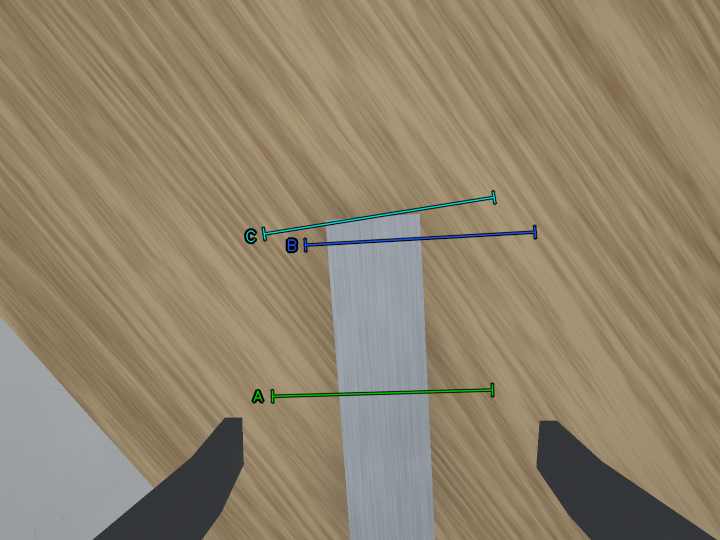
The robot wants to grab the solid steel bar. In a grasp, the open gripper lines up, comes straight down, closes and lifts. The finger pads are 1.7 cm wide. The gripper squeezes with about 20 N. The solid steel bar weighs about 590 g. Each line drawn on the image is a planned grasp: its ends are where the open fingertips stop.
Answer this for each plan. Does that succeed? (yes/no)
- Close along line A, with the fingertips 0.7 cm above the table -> yes
